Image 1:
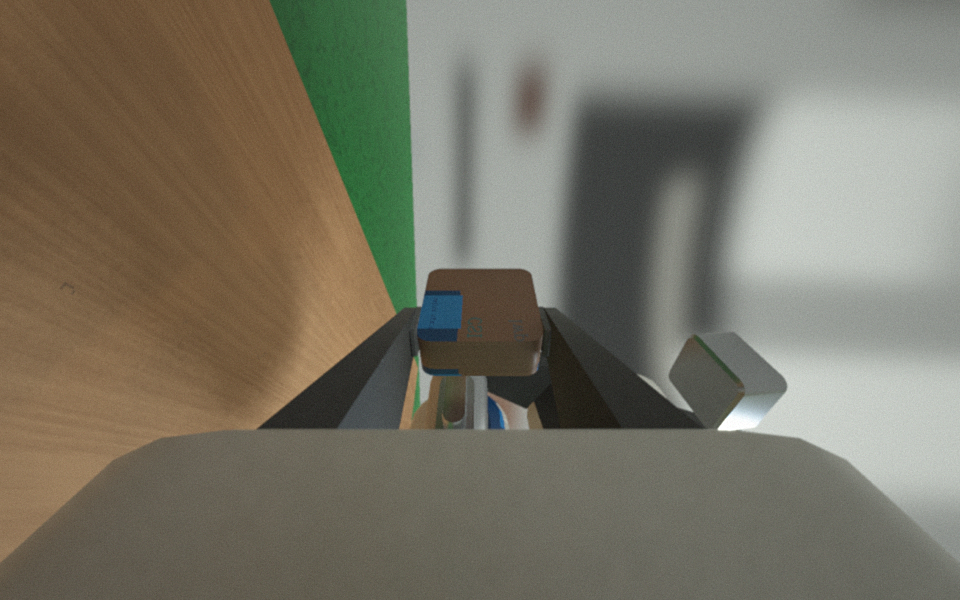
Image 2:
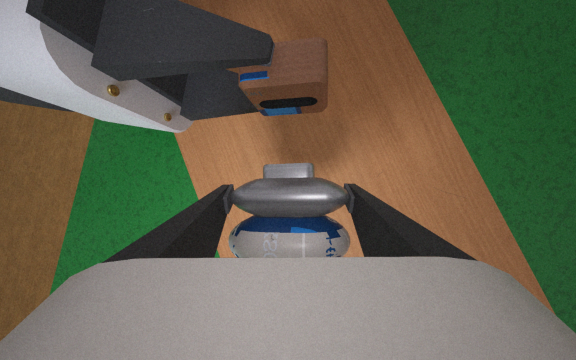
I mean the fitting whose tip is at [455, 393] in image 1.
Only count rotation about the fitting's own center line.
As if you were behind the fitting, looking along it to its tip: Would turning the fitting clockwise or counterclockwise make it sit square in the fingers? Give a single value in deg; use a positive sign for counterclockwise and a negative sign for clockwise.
-9
